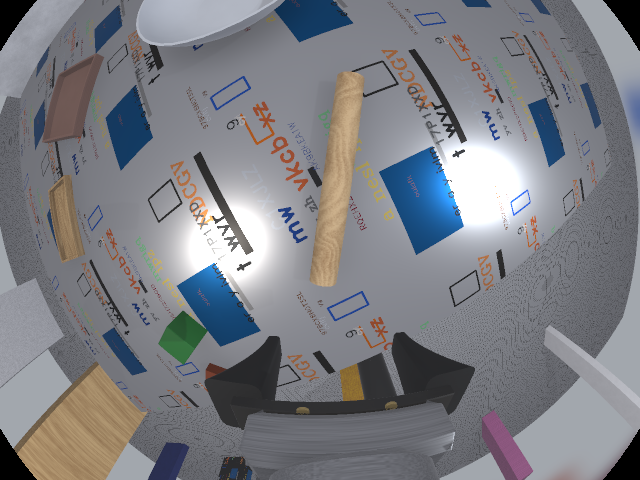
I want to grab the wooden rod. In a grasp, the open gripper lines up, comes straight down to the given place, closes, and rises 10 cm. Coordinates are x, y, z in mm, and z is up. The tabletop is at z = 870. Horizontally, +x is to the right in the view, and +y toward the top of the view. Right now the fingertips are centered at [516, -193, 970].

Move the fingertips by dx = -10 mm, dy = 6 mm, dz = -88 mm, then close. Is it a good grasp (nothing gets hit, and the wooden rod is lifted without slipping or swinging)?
Yes

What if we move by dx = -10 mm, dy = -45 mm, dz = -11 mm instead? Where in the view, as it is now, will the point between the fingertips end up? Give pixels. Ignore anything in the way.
[320, 382]

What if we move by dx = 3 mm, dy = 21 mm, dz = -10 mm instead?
[342, 308]

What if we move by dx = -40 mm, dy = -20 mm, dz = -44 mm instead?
[281, 331]

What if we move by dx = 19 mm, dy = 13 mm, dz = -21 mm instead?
[365, 309]
